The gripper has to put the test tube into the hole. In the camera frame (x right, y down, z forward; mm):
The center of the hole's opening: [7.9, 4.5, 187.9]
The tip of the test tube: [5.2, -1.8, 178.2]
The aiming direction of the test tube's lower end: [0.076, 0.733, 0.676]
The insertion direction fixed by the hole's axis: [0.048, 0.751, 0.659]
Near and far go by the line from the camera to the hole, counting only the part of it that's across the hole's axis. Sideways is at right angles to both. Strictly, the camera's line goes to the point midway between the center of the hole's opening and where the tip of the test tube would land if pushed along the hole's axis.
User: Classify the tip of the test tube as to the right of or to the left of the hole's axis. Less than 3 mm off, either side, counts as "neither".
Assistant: neither
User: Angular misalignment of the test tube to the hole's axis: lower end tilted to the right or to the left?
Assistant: Right
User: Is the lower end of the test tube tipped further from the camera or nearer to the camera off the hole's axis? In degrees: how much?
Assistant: Further, 1°
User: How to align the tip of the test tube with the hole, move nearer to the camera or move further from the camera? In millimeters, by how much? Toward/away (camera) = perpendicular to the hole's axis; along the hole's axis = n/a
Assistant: Further, 3 mm
